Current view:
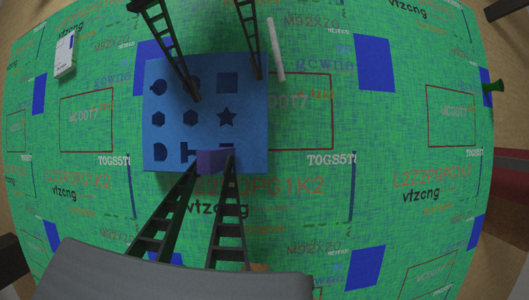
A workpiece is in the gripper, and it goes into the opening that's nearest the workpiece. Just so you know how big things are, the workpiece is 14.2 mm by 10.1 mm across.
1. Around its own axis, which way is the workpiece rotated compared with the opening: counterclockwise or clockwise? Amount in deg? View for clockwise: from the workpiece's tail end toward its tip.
0°
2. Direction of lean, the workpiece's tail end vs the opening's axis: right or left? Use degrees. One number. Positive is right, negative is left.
-18
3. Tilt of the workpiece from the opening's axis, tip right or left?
right
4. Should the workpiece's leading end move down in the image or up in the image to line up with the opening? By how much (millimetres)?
up, 2 mm
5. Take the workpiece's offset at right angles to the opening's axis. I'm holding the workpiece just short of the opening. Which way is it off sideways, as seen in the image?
Right.
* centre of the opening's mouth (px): (226, 153)
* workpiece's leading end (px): (229, 156)
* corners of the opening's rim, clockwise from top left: (219, 143), (233, 143), (233, 163), (219, 163)
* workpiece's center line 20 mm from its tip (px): (215, 160)
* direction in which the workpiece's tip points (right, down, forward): [0.30, -0.06, 0.95]
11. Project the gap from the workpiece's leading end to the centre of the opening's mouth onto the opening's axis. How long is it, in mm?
Hard to tell when looking along the axis: roughly 0 to 14 mm. A look from the side would help.
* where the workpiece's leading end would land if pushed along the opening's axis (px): (229, 156)
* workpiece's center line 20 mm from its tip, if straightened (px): (224, 160)
